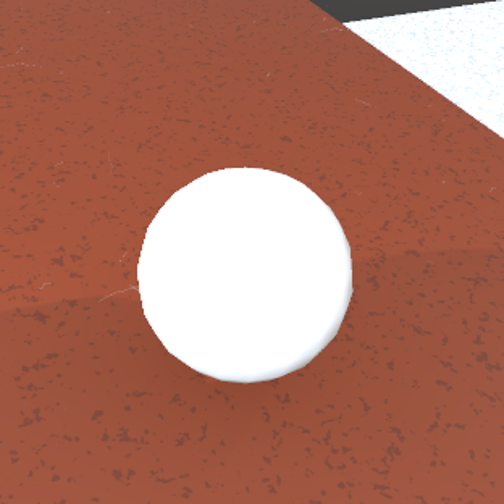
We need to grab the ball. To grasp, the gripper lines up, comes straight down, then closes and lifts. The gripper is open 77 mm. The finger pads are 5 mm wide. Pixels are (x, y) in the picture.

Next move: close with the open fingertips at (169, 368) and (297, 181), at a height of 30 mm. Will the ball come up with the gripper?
Yes.
